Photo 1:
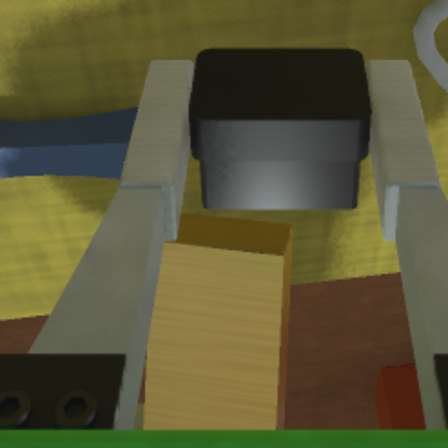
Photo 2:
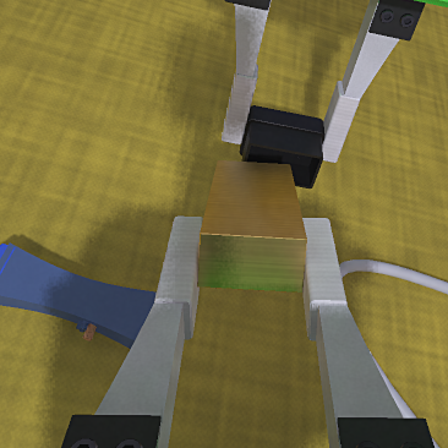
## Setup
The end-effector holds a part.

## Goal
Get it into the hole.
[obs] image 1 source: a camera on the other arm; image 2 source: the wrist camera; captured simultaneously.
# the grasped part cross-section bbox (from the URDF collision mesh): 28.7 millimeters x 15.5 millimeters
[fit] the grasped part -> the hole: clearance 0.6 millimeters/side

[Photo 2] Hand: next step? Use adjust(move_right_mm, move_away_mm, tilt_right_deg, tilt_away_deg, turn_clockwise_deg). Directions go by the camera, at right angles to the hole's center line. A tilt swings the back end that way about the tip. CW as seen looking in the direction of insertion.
adjust(11.5, 4.8, -2, 25, 9)
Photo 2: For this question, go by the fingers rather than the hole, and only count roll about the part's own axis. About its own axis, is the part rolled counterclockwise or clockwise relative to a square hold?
clockwise
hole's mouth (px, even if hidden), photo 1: [279, 174]
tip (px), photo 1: [224, 231]
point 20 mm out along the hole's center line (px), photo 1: [279, 239]
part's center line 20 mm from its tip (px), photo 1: [220, 321]
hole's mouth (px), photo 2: [281, 166]
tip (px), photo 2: [252, 180]
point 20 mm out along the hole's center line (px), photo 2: [281, 200]
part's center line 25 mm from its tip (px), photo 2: [252, 203]
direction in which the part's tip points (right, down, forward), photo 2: [0.00, -0.18, 0.98]
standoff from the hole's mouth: 14.6 mm
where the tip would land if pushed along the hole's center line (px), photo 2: [254, 156]
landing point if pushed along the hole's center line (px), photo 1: [222, 183]
